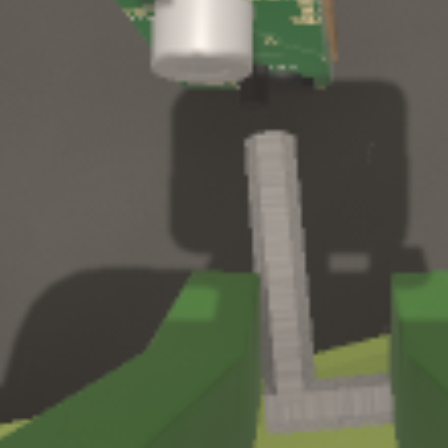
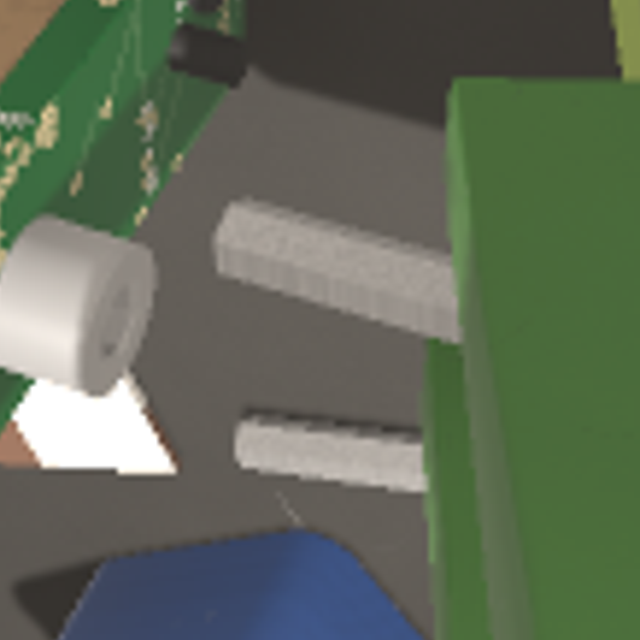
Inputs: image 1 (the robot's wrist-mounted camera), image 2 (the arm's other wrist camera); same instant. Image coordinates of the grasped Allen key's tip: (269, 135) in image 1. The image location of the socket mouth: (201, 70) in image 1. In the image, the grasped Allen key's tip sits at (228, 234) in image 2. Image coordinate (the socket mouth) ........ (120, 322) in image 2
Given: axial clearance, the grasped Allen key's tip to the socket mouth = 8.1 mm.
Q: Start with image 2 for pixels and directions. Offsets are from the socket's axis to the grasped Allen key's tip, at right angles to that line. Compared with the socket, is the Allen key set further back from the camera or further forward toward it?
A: Further forward

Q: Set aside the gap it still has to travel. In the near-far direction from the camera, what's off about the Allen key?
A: It's too near the camera.

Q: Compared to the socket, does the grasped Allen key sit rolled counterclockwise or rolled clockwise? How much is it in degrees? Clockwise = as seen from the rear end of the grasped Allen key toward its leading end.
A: Can't tell exactly from this view: somewhere between 24° clockwise and 4° counterclockwise. A closer look or another angle would help.

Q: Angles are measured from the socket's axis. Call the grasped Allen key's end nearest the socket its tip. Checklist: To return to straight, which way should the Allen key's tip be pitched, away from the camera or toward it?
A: The tip should be pitched 6° toward the camera.

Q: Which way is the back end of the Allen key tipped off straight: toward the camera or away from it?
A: The back end is tipped toward the camera.

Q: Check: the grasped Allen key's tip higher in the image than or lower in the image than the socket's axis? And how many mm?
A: 10.1 mm higher

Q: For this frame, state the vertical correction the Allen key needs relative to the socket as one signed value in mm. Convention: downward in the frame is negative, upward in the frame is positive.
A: -10.1 mm
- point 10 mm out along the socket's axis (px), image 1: (199, 141)
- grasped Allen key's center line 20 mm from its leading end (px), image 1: (280, 276)
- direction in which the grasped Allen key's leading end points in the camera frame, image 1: [-0.09, -0.95, 0.31]
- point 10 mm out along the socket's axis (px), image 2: (223, 356)
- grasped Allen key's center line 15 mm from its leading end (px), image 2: (388, 280)
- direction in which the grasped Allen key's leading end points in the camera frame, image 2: [-0.90, -0.24, 0.36]
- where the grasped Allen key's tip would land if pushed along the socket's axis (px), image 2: (143, 208)
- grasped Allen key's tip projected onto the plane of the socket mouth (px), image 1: (270, 80)

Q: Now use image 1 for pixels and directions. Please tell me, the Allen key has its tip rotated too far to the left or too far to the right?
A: Too far to the left.

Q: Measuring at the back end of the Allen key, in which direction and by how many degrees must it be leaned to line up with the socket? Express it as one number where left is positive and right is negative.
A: +5°
